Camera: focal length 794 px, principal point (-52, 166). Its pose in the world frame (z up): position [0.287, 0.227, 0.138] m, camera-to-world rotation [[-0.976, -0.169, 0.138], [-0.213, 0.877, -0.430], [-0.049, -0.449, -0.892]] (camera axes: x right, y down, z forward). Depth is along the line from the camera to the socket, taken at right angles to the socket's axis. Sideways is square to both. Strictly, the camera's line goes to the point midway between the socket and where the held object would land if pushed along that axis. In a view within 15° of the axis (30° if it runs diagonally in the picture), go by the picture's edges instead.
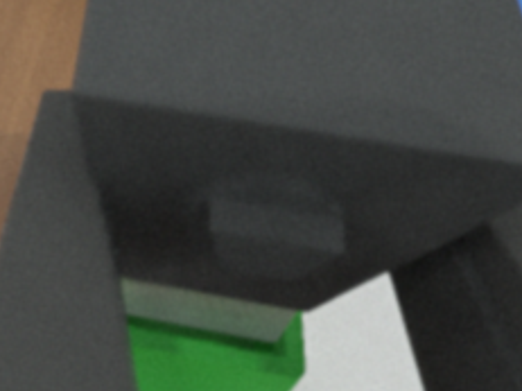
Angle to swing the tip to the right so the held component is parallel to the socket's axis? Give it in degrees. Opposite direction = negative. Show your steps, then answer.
Tip at (188, 285)
30 mm back along its center line: (270, 105)
If it were straight, that would be at (270, 106)
The difference has a component of 0.5 px to the right
At about 12.28 px/mm, that's 0.5 / 12.28 = 0.0 mm
Its back end leans asin(0.0 / 30) = 0° that way
Final answer: 0
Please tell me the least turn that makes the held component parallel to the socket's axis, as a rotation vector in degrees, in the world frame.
[0, 0, 0]
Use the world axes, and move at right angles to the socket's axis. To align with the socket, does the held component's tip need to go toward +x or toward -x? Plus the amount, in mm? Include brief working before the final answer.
Move to the right ≈ 0.0 mm, along [-0.95, 0.30, 0.07]
Move away from the viewer ≈ -0.1 mm, along [-0.31, -0.93, -0.21]
x: 0.0 × -0.95 + -0.1 × -0.31 = 0.0 mm
Final answer: 0.0 mm
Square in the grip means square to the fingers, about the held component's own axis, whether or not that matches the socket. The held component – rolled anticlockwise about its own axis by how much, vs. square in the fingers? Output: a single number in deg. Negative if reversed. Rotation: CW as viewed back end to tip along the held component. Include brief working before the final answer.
Across its tip, its midline runs from (110, 271) to (268, 300)
Square in the fingers, that would run from (111, 285) to (265, 286)
So it's rolled about 13° clockwise
Final answer: -13
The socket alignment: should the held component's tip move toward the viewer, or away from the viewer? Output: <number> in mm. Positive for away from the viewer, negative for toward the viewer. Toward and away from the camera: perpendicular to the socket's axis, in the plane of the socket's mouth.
-0.1
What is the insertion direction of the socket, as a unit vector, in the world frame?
[0.00, 0.22, -0.97]
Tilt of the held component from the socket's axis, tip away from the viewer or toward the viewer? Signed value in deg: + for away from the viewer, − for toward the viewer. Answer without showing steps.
0
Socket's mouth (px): (188, 287)
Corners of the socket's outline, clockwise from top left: (107, 231), (273, 261), (277, 350), (97, 315)
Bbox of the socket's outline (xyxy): [97, 231, 277, 350]
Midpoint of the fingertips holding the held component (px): (218, 115)
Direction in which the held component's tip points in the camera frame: [0.00, 0.64, 0.77]
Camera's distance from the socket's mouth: 9.7 cm
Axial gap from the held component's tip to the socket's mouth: 0.2 mm
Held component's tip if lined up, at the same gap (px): (188, 286)
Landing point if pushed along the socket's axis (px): (188, 286)
